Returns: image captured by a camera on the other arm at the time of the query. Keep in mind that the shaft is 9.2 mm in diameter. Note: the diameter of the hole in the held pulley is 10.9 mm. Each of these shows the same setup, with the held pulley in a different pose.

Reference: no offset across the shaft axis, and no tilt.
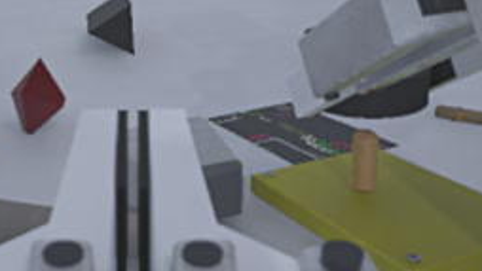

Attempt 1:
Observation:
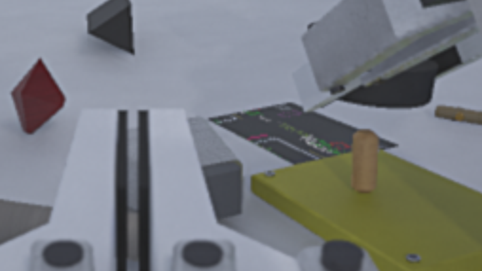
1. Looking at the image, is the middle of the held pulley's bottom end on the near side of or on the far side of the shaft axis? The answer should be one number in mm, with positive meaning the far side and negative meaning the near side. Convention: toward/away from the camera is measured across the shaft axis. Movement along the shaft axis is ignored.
3.0

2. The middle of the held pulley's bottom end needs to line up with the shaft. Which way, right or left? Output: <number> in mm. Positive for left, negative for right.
1.3
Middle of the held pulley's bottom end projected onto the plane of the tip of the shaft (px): (369, 128)

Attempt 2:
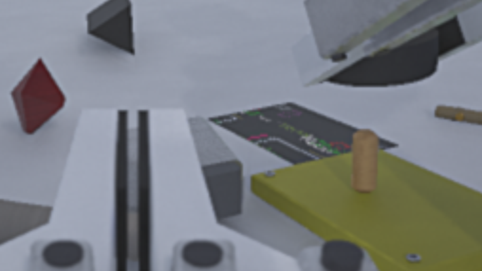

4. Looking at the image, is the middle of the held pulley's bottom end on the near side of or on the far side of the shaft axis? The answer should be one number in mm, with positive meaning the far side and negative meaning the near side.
-1.8

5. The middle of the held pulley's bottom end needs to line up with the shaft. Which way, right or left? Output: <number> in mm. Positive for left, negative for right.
2.2
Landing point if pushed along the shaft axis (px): (372, 132)

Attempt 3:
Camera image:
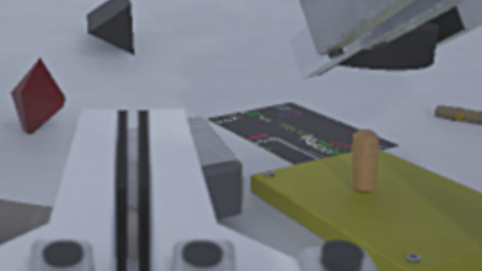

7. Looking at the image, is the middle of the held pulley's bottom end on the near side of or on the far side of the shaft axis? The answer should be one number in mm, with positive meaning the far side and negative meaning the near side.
-1.4

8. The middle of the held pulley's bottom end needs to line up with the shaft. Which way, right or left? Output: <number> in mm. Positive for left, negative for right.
0.9
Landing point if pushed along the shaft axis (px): (368, 132)

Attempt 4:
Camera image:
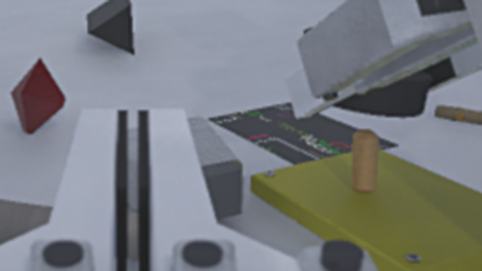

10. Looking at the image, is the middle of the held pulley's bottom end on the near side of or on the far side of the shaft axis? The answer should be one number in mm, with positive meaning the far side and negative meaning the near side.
-0.6

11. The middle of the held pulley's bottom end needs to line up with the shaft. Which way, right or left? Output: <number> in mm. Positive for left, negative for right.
-1.2
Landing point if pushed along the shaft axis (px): (362, 131)

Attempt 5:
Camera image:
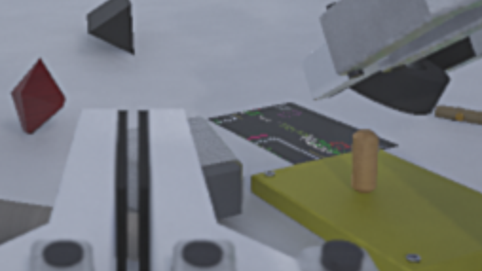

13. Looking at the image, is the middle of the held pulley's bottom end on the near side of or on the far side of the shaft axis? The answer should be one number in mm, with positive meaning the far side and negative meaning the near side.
-3.7

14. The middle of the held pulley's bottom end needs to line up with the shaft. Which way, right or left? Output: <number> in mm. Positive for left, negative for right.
2.7
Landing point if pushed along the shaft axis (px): (373, 134)

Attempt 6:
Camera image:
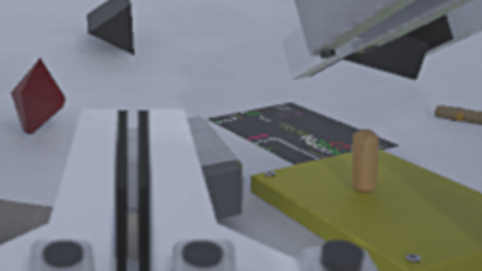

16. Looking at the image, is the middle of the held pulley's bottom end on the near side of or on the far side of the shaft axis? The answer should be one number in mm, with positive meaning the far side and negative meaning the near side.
-1.4

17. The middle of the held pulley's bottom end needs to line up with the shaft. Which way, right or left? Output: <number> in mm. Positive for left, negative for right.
-3.7
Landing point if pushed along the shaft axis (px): (355, 131)
